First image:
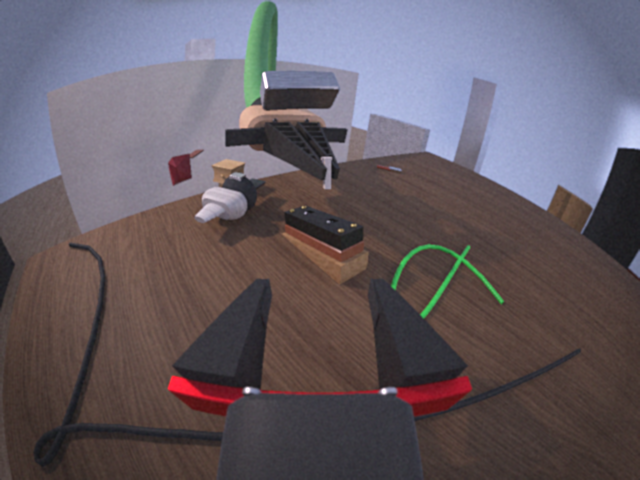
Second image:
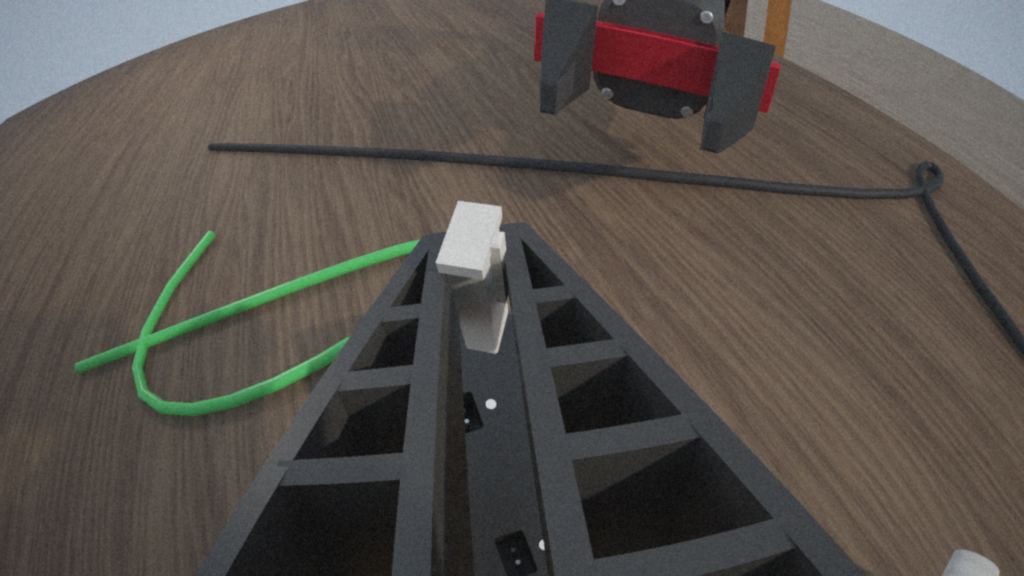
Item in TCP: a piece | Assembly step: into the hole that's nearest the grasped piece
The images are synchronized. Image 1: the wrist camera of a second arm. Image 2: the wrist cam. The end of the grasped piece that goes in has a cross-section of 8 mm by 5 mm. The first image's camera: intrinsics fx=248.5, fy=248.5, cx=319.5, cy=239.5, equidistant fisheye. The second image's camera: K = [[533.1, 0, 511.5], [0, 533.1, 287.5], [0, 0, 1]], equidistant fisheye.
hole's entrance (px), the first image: [333, 220]
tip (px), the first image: [327, 188]
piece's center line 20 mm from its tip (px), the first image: [327, 162]
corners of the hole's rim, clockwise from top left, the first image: [327, 219], [332, 218], [339, 220], [334, 222]
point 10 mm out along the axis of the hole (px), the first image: [332, 208]
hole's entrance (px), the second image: [464, 412]
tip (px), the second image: [487, 329]
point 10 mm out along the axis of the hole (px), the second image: [460, 392]
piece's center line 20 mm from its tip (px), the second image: [473, 255]
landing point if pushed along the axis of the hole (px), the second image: [491, 401]
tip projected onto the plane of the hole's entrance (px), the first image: [328, 222]

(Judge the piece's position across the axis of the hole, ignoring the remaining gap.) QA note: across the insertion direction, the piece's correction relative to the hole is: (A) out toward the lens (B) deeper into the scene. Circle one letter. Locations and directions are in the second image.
A

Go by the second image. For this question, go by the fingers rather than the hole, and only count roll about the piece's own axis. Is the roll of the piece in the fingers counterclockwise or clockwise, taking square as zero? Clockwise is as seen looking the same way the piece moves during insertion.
clockwise

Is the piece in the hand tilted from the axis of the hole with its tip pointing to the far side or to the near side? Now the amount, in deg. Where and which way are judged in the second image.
far side, 3 deg

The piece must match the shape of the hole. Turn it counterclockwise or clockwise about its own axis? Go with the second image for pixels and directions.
counterclockwise

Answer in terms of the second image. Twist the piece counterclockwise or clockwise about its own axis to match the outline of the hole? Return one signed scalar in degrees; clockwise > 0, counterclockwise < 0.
-32

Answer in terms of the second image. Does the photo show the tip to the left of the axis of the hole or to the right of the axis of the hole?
right
